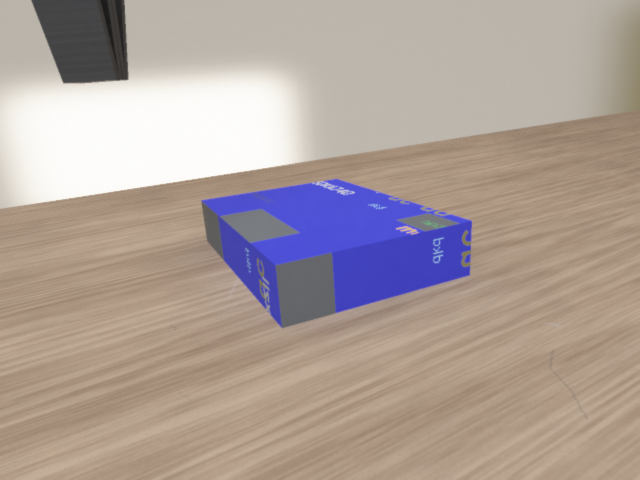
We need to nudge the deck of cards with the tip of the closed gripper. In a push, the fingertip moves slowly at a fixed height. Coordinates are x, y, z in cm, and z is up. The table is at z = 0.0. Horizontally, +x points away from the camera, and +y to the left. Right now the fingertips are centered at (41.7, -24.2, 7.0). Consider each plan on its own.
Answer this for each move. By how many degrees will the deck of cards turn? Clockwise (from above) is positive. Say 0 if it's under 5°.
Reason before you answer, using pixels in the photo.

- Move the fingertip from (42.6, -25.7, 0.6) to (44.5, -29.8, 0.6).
Center of mass: (317, 232)
Path: (206, 306) to (341, 272)
Looking along the push, its line passes 3.5 cm right of the center of mass.
Pushing on the right turns it counterclockwise.
Answer: -26

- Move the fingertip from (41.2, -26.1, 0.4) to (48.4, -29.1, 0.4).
Center of mass: (317, 232)
Path: (208, 335) to (322, 242)
The line of the push goes through the center of mass.
The fingertip meets that side 42° from head-on, so it slides along it, and the force ends up right of the center of mass.
That turns it counterclockwise.
Answer: -15

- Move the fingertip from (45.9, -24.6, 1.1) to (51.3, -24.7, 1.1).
Center of mass: (317, 232)
Path: (194, 253) to (227, 214)
Looking along the push, its line passes 4.3 cm left of the center of mass.
Pushing on the left turns it clockwise.
Answer: 15
